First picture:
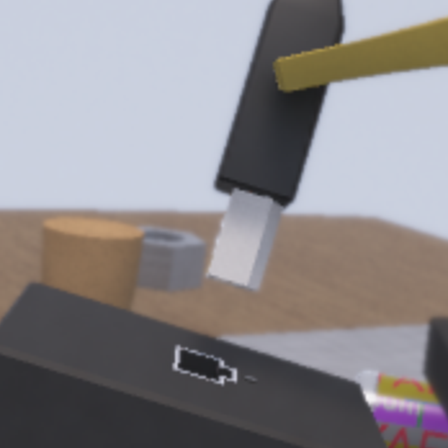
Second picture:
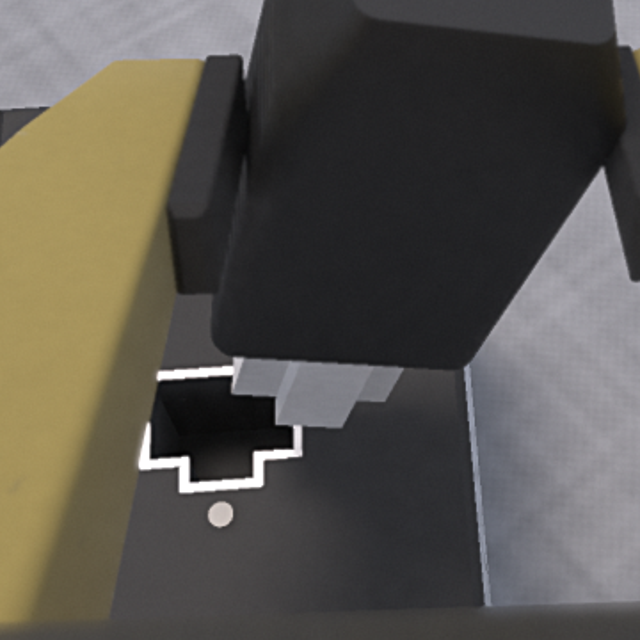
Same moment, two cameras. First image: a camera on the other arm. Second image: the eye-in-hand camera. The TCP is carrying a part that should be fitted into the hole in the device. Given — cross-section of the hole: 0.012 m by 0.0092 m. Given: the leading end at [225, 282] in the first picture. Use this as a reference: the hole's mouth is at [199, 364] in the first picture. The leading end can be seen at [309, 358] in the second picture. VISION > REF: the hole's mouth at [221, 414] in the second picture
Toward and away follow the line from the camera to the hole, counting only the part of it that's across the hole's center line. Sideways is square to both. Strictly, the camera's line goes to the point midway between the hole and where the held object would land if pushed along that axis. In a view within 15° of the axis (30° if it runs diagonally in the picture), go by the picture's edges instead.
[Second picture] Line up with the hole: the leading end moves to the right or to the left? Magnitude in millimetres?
Left, 7.9 mm
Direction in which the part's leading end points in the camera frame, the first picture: [-0.29, 0.95, 0.06]
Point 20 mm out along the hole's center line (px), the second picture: [185, 323]
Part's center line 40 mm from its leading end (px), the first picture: [293, 57]
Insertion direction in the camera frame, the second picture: [-0.01, 0.51, 0.86]
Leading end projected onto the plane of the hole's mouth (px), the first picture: [202, 351]
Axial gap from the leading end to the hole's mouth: 12.5 mm
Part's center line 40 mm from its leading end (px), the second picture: [427, 80]
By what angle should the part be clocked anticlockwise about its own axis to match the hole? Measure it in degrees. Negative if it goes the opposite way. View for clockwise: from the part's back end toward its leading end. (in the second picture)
2.7
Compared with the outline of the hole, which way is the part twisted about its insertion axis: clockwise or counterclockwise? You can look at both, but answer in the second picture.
It's twisted clockwise.
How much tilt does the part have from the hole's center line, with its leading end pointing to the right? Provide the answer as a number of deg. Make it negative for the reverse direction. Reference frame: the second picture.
-13.3
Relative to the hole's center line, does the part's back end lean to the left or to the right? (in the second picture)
Right
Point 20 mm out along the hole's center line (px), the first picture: [238, 248]
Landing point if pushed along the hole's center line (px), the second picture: [321, 412]
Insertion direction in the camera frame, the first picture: [-0.29, 0.91, 0.30]
